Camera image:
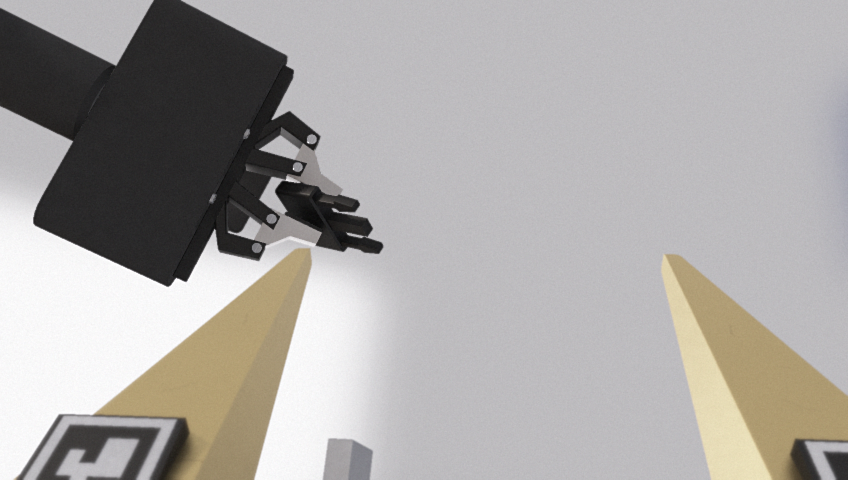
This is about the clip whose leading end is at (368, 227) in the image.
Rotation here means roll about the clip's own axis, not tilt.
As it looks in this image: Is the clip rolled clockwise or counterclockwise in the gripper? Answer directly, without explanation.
clockwise
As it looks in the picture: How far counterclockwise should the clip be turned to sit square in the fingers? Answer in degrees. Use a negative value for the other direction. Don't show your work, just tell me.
19
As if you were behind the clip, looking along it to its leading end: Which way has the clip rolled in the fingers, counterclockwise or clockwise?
counterclockwise
